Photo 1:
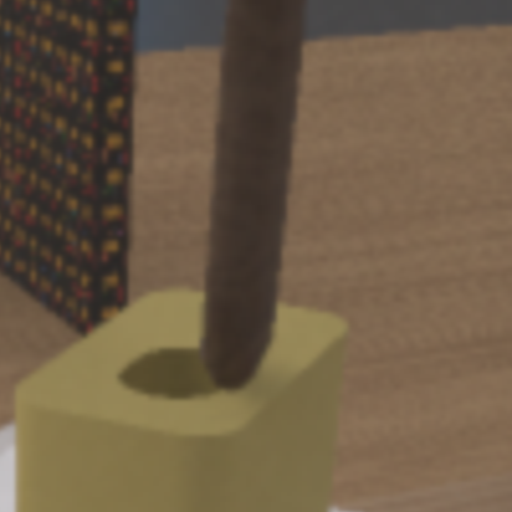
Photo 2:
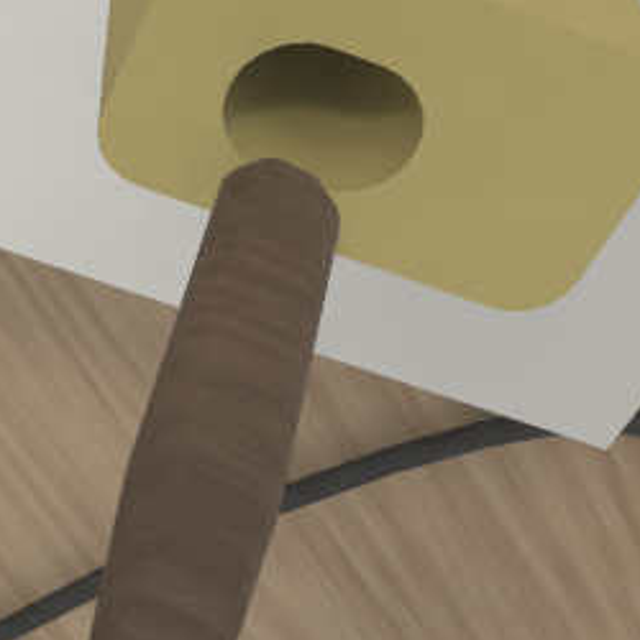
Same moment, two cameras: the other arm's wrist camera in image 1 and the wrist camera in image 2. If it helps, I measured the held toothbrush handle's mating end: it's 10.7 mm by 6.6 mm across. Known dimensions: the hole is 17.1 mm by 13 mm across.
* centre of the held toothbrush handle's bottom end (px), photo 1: (234, 376)
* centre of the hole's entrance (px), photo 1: (182, 372)
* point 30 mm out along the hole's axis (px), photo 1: (195, 102)
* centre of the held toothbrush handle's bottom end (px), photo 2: (286, 183)
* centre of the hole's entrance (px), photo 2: (322, 119)
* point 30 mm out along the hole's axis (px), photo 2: (351, 340)
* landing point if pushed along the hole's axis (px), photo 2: (285, 178)
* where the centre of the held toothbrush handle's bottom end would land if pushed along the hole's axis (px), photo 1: (233, 382)
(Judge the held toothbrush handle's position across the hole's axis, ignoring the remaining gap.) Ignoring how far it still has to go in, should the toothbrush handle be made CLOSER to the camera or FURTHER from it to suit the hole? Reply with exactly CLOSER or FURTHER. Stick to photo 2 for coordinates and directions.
CLOSER
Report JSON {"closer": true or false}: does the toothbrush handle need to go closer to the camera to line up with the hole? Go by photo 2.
{"closer": true}
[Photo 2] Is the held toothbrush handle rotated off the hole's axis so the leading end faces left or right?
right
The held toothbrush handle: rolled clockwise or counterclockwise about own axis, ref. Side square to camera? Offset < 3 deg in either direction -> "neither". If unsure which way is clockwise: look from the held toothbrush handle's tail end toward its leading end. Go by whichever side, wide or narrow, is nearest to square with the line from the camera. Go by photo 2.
clockwise
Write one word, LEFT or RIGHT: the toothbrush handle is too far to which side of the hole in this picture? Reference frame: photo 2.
LEFT
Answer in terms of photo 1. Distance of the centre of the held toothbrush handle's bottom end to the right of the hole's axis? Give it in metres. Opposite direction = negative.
0.0059
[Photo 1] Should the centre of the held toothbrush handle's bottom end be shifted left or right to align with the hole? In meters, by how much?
left, 0.0059 m
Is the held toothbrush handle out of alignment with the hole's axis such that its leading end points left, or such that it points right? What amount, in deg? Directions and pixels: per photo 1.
left, 0.9 deg
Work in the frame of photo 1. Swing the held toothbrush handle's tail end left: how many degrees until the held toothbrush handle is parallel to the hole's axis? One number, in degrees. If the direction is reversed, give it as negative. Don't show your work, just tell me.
0.9
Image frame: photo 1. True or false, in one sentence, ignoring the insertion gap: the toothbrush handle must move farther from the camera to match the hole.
True, it must move farther from the camera.
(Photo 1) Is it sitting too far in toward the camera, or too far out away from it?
Too far in toward the camera
